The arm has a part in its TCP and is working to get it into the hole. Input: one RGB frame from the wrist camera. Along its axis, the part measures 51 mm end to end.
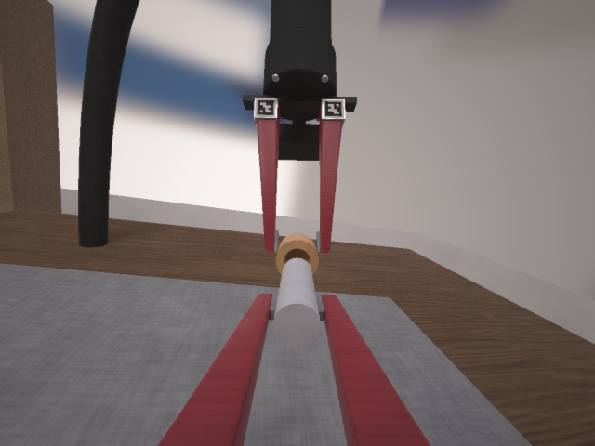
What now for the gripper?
It's lined up and straight, so guide it straight in.
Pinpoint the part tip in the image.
(297, 272)
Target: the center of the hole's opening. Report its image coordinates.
(297, 261)
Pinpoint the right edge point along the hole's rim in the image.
(310, 261)
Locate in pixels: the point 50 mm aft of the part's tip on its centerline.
(296, 324)
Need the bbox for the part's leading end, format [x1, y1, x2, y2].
[282, 258, 311, 285]
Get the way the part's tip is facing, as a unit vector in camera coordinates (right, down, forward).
[0.00, -0.15, 0.99]
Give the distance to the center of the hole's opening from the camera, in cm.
14.9 cm
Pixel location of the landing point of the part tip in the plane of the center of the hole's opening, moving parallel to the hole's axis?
(297, 261)
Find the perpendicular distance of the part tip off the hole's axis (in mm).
0.0 mm
